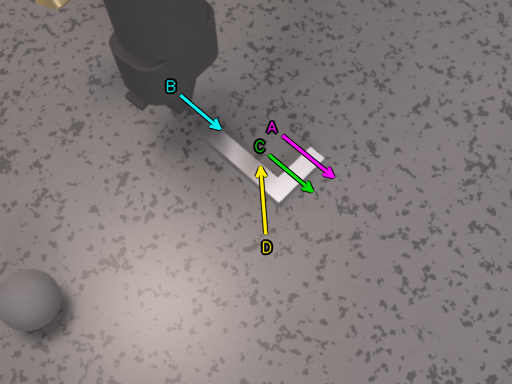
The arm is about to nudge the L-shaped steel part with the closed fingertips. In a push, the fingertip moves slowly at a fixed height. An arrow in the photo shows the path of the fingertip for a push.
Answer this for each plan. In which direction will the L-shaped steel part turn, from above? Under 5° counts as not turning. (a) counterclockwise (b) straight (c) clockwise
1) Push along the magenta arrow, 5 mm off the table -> c
